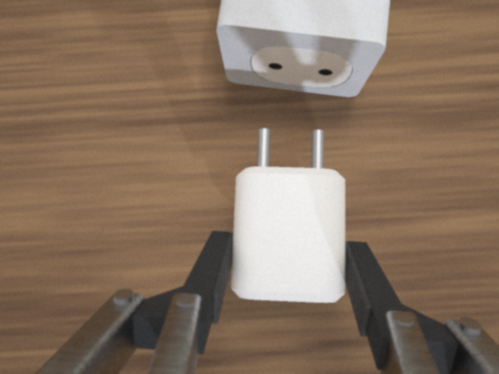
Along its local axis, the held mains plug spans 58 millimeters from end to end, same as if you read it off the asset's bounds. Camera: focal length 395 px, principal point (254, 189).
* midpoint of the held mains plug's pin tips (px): (291, 130)
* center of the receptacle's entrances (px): (300, 69)
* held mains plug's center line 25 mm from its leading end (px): (289, 199)
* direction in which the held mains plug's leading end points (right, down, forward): [0.04, -0.99, 0.16]
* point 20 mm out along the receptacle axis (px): (293, 119)
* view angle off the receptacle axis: 64°
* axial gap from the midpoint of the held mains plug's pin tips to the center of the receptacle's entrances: 25.7 mm
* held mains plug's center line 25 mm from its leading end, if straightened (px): (282, 199)
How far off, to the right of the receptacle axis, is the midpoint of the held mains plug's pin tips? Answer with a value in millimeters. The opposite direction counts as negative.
-0.5
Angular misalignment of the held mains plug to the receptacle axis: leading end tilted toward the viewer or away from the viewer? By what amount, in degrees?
0°
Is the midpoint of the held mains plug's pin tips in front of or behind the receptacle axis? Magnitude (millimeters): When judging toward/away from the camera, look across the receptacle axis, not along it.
5.4 mm in front
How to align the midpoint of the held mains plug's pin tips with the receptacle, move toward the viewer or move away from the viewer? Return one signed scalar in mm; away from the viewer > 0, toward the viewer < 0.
5.4
